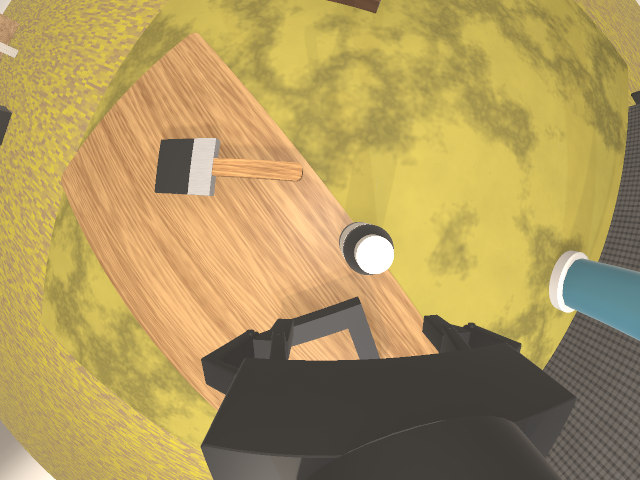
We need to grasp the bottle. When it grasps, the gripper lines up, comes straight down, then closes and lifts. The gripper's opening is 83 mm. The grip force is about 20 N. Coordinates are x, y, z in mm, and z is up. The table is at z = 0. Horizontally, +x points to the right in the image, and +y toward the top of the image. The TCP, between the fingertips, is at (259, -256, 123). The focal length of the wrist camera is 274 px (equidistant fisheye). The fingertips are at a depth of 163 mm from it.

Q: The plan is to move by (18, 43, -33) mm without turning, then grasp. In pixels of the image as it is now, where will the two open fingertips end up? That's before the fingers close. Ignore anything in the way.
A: (321, 251) and (433, 250)

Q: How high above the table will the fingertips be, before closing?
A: 90 mm

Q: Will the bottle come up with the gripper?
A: No.

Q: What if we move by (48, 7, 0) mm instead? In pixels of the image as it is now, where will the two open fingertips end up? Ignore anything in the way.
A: (371, 316) and (485, 308)

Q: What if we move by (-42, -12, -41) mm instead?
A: (245, 319) and (351, 320)
